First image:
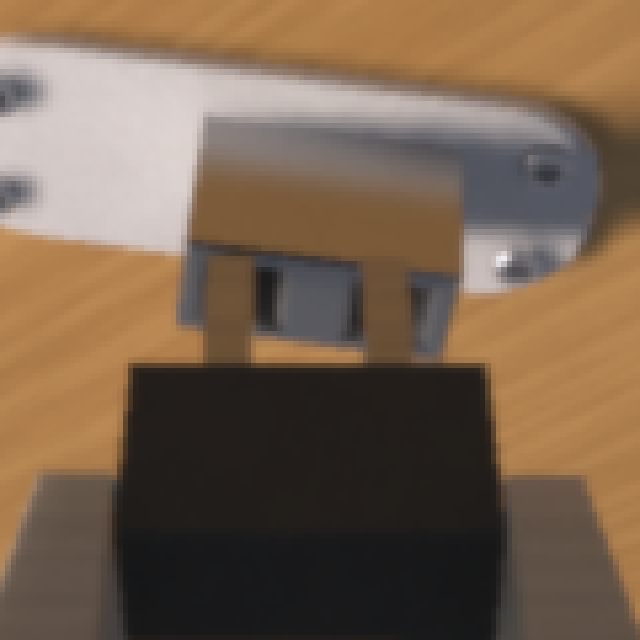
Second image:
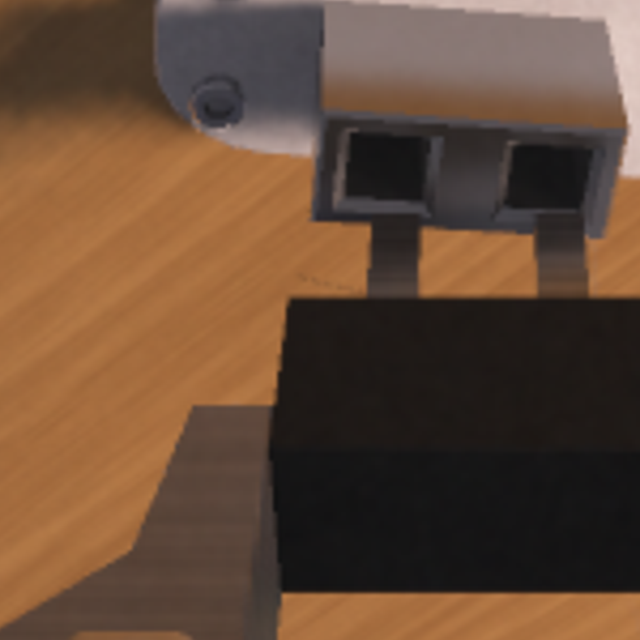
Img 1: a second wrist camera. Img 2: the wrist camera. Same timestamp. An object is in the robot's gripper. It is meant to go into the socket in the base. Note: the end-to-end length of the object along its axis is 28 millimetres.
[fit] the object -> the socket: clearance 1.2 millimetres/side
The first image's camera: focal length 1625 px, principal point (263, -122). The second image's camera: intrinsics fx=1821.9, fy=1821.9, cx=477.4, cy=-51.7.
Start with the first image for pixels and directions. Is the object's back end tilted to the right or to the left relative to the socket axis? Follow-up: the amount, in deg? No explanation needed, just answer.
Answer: 3 degrees right
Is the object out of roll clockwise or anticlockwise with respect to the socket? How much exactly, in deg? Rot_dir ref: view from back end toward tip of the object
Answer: 7 degrees anticlockwise
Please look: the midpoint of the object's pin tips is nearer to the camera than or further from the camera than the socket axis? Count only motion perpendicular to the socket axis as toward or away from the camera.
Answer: nearer
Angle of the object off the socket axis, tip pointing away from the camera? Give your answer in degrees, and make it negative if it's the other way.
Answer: 0
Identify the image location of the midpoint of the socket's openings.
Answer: (316, 305)
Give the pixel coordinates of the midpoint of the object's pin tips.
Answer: (307, 272)
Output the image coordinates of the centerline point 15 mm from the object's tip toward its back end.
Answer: (308, 431)
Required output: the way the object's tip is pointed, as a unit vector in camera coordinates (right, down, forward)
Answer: [0.02, -0.56, 0.83]
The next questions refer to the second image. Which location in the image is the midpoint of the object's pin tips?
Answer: (477, 232)
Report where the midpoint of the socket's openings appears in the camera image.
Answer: (468, 179)
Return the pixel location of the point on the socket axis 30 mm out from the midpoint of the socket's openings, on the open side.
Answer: (496, 495)
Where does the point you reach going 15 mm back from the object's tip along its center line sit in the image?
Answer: (477, 377)
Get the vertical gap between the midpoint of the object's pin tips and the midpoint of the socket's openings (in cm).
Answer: 0.06
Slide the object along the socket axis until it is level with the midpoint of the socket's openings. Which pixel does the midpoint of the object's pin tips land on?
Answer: (477, 226)
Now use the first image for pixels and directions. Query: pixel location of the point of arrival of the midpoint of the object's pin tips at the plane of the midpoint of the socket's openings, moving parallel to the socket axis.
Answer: (307, 266)
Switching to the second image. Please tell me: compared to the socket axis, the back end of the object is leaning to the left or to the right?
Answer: left
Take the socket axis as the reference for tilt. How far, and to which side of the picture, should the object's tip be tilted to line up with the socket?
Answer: 3° to the left
